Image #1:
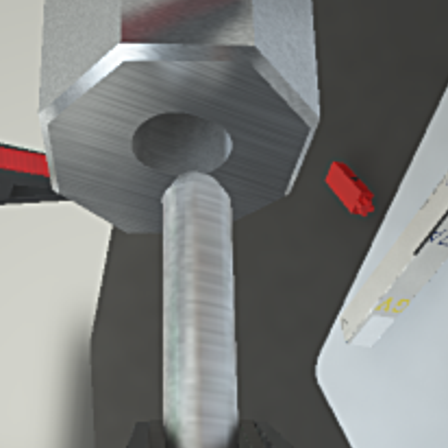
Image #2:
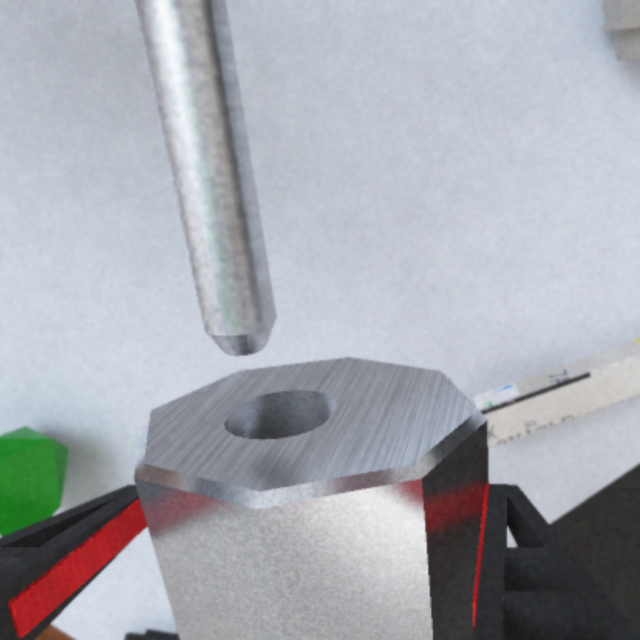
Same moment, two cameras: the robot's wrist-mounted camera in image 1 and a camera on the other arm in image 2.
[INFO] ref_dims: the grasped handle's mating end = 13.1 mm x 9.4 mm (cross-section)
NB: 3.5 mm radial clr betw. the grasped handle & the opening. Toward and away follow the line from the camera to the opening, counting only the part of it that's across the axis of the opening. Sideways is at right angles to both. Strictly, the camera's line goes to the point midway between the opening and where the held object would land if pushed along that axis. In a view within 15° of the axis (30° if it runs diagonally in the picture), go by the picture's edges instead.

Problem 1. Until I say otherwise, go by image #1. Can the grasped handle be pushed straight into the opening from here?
Not yet. Shift the grasped handle 3 mm left and 3 mm farther from the camera. Then slide it straight in.
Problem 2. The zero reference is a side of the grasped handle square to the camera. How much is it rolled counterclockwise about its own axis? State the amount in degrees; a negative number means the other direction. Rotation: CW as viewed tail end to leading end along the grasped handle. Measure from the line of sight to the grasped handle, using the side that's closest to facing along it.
-30
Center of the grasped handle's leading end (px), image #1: (196, 183)
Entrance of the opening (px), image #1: (181, 146)
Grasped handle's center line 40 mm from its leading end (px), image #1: (199, 386)
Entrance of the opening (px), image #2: (282, 413)
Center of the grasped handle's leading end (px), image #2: (245, 347)
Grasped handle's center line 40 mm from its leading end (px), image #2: (191, 55)
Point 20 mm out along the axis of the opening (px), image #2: (261, 291)
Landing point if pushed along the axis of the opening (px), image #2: (257, 411)
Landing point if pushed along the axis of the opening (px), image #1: (195, 133)
